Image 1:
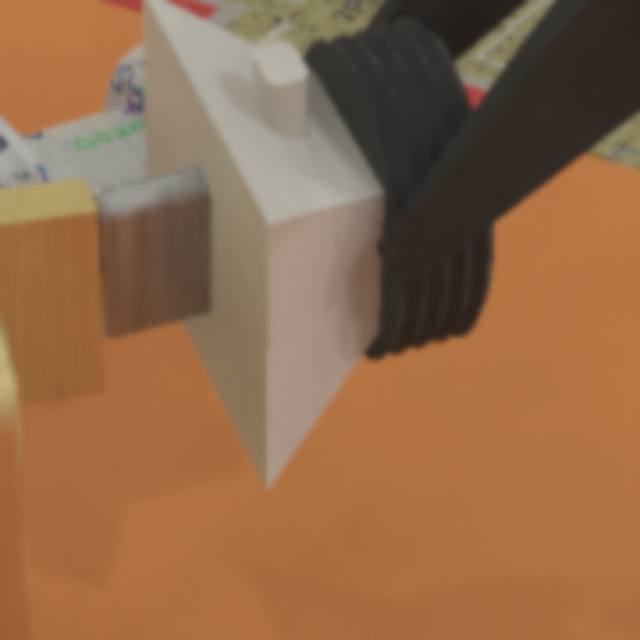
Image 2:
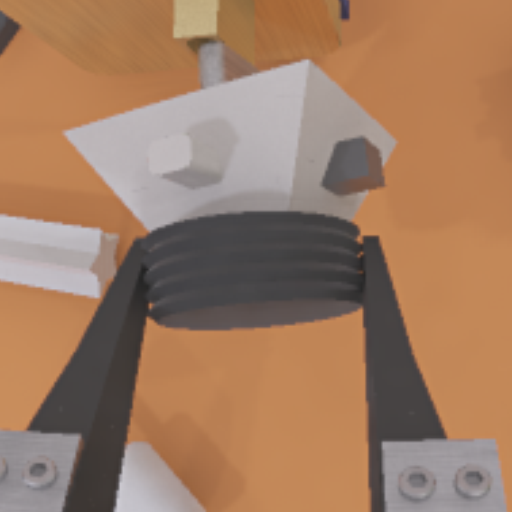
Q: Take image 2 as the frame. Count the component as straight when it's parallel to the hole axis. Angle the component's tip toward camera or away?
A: toward
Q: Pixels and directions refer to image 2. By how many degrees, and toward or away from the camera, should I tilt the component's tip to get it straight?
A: 5 degrees, toward the camera.
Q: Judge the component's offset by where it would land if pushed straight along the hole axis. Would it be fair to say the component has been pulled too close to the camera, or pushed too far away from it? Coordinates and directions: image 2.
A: pulled
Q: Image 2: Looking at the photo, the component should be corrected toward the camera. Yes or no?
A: No
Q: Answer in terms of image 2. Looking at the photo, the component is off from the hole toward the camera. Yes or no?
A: Yes
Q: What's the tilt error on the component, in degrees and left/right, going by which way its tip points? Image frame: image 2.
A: 6° left
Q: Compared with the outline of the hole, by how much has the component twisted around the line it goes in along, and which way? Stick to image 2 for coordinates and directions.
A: Anticlockwise, 12°.
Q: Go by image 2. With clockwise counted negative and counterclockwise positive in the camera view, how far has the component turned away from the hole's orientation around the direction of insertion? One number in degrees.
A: +12°
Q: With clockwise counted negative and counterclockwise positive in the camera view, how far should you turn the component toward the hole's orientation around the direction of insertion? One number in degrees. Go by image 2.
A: -12°
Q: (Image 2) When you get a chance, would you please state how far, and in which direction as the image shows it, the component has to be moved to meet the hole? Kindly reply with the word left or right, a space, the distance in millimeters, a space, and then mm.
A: left 4.3 mm
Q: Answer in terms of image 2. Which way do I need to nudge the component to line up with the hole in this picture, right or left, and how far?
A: Left, 4.3 mm
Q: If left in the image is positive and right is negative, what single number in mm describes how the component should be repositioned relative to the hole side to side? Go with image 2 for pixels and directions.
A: +4.3 mm
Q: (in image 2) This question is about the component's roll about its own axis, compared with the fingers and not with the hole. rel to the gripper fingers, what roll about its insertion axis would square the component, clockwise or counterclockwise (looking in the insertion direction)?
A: clockwise
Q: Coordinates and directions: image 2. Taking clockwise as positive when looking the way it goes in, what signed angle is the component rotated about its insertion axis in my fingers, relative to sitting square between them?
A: -21°
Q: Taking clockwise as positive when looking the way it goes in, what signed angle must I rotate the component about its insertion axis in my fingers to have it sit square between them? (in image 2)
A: 21°
